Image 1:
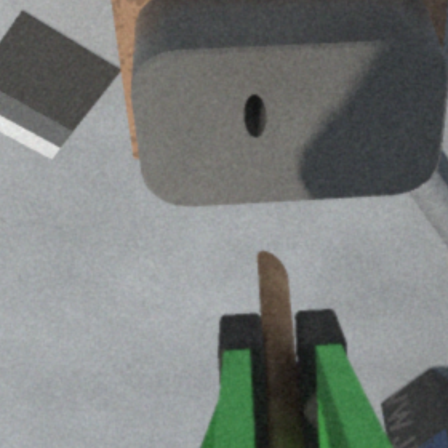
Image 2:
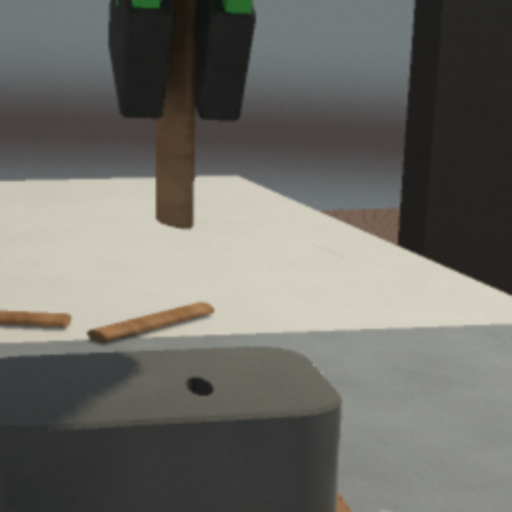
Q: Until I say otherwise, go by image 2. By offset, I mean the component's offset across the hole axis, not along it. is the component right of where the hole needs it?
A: no
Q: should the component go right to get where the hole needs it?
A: yes
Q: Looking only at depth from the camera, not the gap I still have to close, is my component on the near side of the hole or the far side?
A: It's on the far side.
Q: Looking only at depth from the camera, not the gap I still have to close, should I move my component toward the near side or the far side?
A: Toward the near side.
